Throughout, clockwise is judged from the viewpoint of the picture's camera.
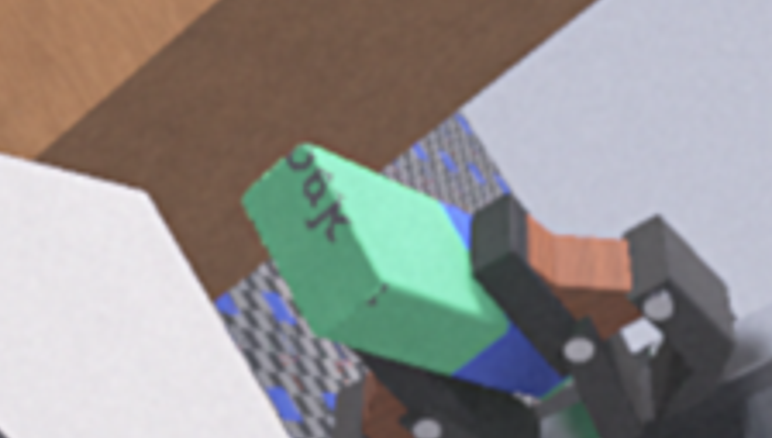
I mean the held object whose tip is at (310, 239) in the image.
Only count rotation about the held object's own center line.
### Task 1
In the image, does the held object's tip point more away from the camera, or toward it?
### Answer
toward
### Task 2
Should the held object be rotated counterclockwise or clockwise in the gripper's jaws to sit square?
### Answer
clockwise
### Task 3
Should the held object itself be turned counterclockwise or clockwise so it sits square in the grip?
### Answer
clockwise
